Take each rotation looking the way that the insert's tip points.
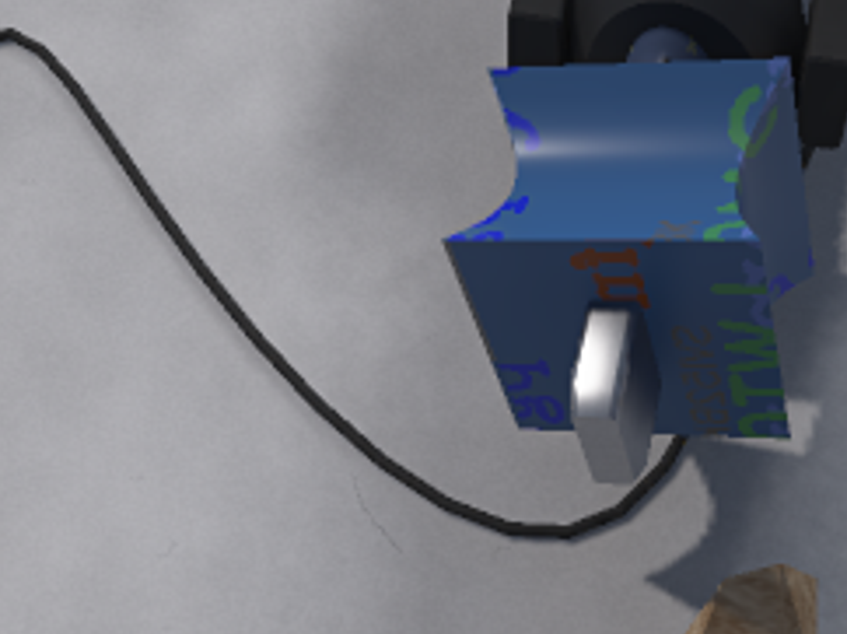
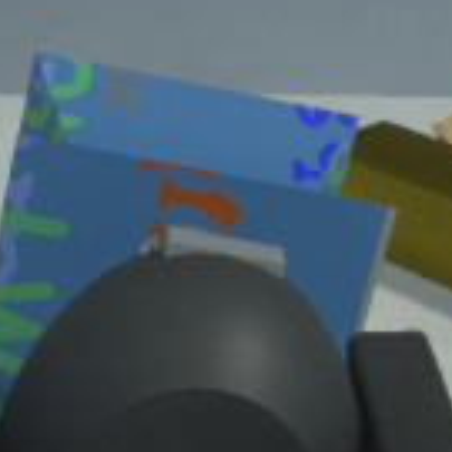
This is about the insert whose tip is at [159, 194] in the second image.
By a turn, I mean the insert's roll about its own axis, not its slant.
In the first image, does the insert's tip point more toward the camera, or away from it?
toward
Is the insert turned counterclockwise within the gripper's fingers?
no
